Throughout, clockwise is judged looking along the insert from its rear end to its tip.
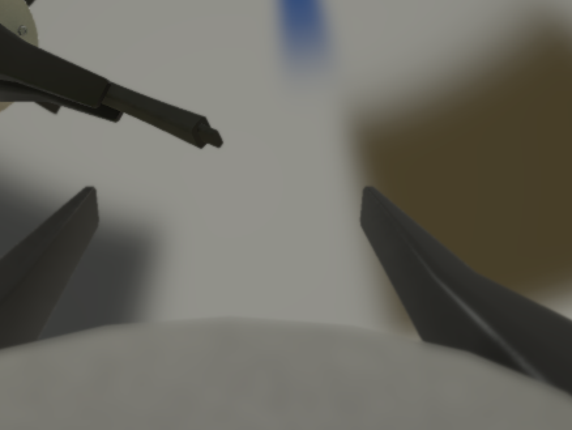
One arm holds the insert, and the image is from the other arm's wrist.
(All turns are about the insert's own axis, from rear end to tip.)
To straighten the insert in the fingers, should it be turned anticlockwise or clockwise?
clockwise
